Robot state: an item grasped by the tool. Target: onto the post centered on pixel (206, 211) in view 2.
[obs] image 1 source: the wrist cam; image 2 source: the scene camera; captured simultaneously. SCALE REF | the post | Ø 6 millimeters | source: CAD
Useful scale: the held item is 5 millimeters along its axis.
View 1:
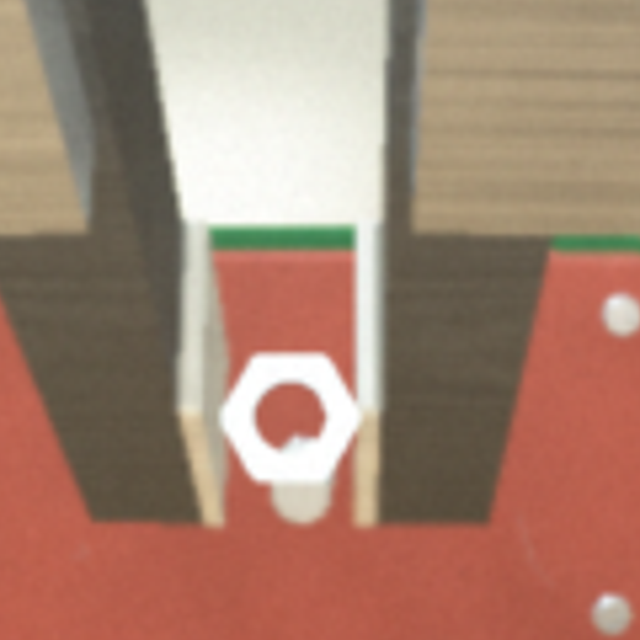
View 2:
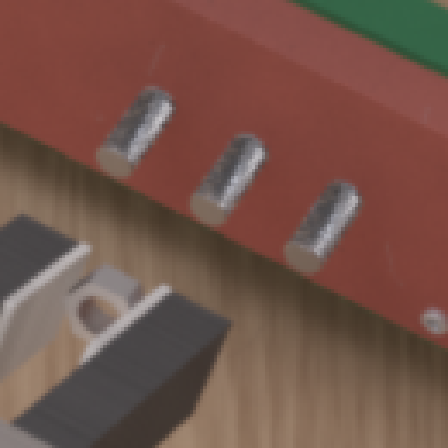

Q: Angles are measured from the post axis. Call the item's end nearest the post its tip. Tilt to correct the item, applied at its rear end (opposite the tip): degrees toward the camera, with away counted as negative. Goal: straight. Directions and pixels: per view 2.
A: -14°

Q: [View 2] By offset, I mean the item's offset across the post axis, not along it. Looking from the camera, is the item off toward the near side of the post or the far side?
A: Near side

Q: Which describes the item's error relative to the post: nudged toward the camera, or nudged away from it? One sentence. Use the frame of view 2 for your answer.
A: It's nudged toward the camera.

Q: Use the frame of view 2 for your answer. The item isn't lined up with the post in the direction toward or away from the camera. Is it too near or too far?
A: Too near
